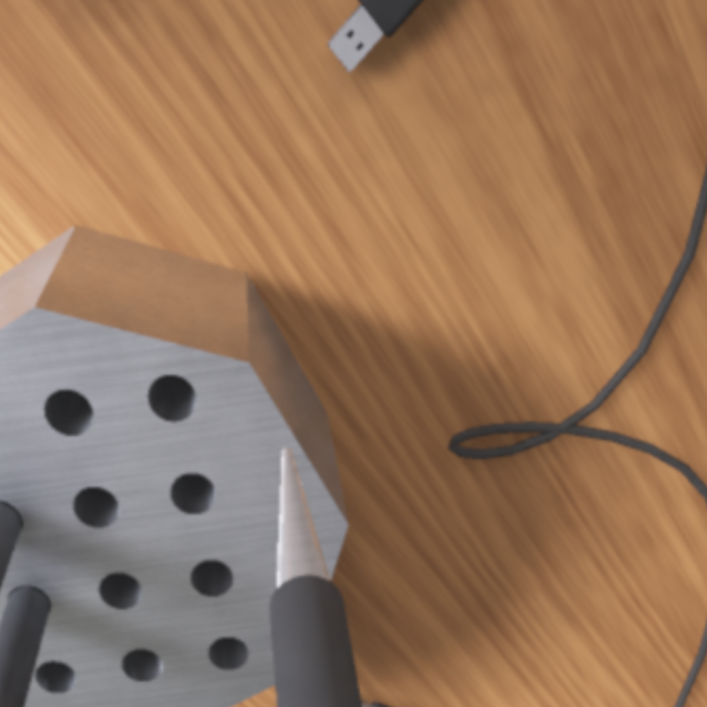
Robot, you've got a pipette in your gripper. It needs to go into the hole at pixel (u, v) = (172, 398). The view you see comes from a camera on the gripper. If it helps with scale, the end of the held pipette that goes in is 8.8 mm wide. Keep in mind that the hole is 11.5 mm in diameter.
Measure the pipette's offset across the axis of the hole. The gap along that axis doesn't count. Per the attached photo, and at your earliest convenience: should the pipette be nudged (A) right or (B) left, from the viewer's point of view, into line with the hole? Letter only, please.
B

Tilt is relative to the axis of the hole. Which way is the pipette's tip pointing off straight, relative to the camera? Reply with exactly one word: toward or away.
toward

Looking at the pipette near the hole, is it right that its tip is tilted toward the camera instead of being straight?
Yes

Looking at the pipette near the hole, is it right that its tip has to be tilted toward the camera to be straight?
No

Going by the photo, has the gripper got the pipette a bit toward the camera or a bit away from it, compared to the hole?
A bit toward the camera, 12.8 mm.
